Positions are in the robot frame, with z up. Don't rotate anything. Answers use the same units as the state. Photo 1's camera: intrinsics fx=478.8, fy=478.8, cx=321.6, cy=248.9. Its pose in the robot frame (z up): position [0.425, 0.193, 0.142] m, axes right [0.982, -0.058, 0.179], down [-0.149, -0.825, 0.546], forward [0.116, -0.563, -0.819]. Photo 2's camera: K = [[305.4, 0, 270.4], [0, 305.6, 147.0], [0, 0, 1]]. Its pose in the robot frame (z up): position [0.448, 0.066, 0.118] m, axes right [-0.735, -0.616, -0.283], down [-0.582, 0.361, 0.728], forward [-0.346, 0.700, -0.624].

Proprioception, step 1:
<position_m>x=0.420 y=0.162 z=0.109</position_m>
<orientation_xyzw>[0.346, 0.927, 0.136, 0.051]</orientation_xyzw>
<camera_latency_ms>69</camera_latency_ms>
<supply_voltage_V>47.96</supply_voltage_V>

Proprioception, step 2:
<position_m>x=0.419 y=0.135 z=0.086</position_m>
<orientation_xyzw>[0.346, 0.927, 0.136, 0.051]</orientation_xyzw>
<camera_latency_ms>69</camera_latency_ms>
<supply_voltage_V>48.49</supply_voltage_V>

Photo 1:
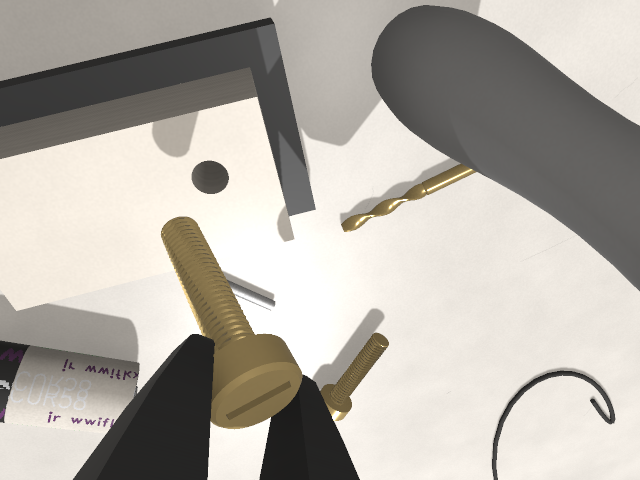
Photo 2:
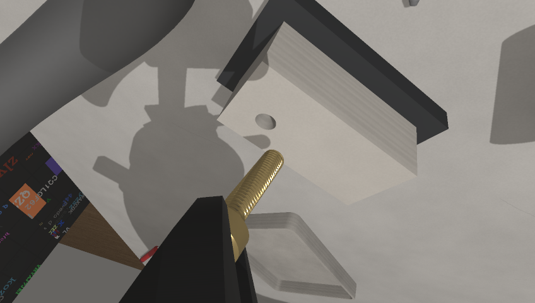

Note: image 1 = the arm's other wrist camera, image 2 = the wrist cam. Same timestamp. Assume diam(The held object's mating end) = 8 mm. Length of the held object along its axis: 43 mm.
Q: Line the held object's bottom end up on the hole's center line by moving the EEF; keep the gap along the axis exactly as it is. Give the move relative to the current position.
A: x=0.007 y=0.004 z=0.000
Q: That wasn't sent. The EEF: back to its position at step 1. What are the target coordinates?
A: x=0.420 y=0.162 z=0.109
